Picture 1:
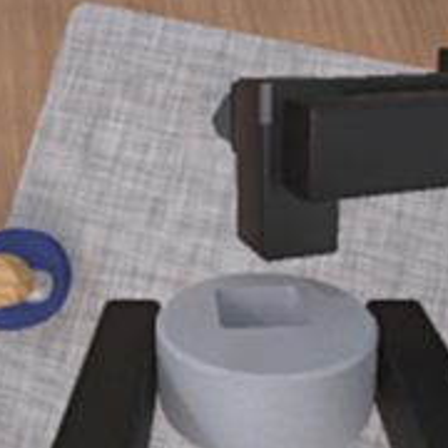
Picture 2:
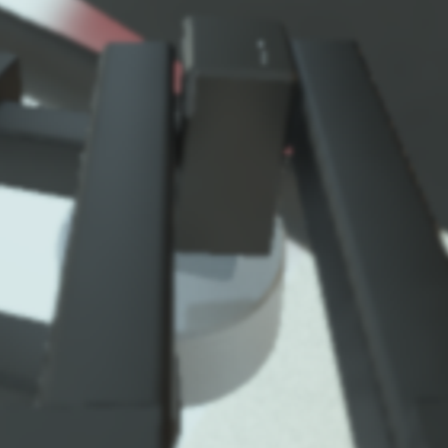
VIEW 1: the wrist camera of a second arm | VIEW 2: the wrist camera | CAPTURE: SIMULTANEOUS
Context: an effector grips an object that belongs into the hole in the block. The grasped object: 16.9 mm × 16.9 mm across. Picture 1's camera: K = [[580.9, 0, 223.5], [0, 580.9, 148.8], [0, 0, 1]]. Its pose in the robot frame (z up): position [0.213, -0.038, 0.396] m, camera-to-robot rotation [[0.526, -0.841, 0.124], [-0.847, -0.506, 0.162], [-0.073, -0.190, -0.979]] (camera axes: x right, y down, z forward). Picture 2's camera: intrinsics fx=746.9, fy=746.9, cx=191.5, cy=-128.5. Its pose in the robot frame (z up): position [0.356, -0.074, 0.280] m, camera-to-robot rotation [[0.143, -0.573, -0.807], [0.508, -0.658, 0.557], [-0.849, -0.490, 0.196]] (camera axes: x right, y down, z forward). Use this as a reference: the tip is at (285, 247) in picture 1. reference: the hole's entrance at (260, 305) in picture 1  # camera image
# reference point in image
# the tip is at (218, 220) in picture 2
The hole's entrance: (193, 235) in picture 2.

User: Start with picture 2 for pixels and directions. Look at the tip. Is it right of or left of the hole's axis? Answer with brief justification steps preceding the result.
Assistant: Tip at (218, 220), hole at (193, 235)
Gap along the axis ≈ 10.1 mm
Pushed straight in, it lands at (216, 266)
Its miss has a component of 24.3 px right
Scale that way ≈ 5.53 px/mm
Offset = 24.3 / 5.53 = 4.4 mm
Answer: Right
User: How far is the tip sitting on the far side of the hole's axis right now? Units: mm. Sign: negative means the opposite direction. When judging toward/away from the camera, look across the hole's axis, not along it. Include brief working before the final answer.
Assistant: Picture 2: tip at (218, 220), hole at (193, 235)
Picture 1: tip at (285, 247), hole at (260, 305)
Let g be the gap along the axis, d the offset away from picture 2's camera, and s the offset to the right in picture 2
s ≈ 4.4 mm
In picture 2 it looks 2.5 mm out along the axis: 0.72 g + 0.69 d - 0.01 s = 2.5
In picture 1 it looks 11.9 mm out along the axis: 0.89 g - 0.14 d + 0.43 s = 11.9
Solving: g = 10.2 mm, d = -6.9 mm
Answer: -6.9
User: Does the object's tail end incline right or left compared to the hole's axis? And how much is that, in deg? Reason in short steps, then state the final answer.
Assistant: Tip at (218, 220)
30 mm back along its center line: (235, 71)
If it were straight, that would be at (225, 69)
The difference has a component of 10.1 px right
At about 6.26 px/mm, that's 10.1 / 6.26 = 1.6 mm
Its tail end leans asin(1.6 / 30) = 3° that way, so its tip points left
Answer: Right, 3°
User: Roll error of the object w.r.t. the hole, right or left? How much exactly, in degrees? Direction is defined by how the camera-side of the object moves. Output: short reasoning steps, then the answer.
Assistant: Across its tip, its midline runs from (175, 218) to (261, 222)
Matched to the hole, that would run from (176, 210) to (261, 230)
So it's rolled about 14° right
Answer: Right, 14°
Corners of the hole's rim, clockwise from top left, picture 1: (214, 288), (294, 285), (313, 325), (220, 329)
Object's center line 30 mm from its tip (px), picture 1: (286, 103)
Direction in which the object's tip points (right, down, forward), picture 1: [0.01, 0.99, 0.15]
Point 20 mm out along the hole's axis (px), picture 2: (196, 145)
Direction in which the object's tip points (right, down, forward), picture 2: [-0.08, 0.94, 0.32]
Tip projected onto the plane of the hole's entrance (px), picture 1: (284, 292)
